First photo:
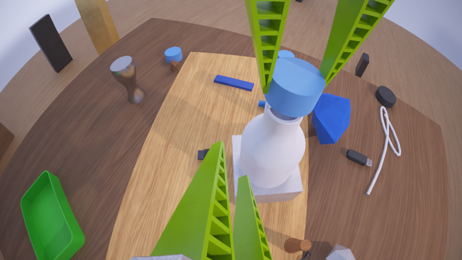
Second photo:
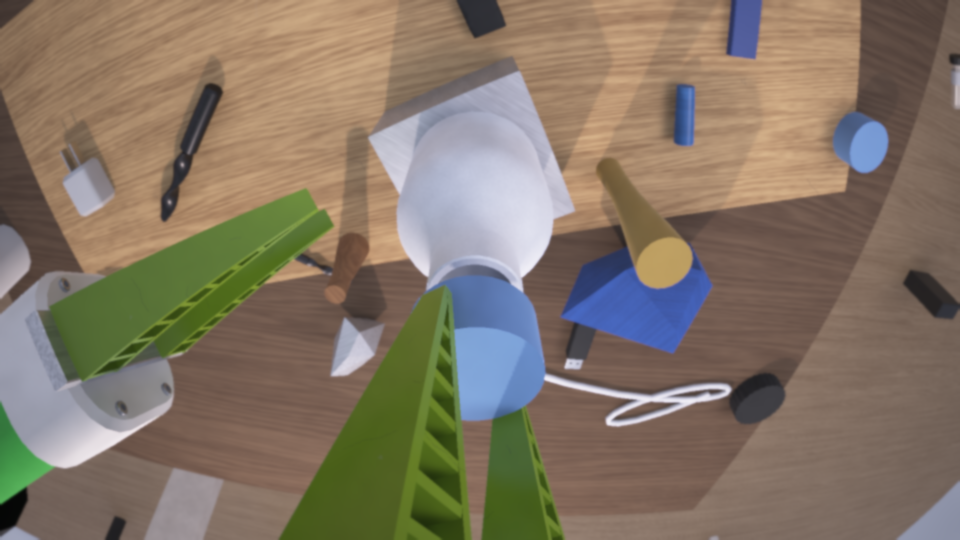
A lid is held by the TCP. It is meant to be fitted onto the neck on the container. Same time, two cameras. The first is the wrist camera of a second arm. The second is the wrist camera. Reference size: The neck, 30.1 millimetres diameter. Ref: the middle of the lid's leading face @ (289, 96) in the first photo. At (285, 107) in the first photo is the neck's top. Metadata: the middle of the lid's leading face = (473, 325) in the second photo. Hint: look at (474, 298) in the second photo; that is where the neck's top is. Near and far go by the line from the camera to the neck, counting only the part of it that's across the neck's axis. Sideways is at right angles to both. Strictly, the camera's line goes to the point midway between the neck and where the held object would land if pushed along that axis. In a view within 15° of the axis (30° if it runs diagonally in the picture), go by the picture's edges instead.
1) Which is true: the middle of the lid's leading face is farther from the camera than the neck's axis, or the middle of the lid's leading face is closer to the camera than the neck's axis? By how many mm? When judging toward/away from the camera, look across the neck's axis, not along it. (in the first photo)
closer, 0.4 mm

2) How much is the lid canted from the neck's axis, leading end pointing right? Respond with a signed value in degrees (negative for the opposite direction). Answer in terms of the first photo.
-3

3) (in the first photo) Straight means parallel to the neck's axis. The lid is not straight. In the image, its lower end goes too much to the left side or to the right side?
left

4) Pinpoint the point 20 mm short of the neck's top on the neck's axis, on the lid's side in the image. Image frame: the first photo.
(291, 88)

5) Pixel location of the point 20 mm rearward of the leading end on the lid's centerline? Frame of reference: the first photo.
(298, 74)

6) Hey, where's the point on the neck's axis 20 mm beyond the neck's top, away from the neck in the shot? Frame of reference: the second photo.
(474, 341)

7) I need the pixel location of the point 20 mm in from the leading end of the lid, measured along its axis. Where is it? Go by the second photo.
(474, 377)

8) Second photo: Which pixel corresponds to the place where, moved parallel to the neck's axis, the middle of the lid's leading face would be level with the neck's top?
(473, 299)

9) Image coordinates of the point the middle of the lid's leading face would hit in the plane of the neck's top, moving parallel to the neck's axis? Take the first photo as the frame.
(286, 107)
